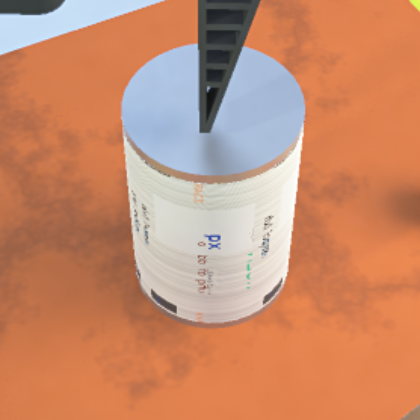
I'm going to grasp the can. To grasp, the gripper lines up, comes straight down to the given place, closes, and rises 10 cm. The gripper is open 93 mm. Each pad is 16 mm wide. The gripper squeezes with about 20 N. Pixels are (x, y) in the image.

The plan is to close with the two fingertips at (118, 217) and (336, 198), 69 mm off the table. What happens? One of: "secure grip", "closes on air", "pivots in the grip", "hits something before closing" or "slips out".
secure grip
